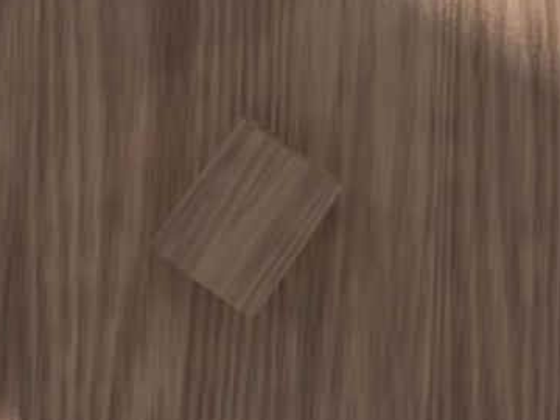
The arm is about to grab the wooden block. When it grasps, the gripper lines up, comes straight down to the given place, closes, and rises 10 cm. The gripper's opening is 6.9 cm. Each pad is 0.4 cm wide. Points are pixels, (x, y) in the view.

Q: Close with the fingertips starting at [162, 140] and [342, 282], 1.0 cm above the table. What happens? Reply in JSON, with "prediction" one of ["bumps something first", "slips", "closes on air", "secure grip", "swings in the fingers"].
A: {"prediction": "secure grip"}
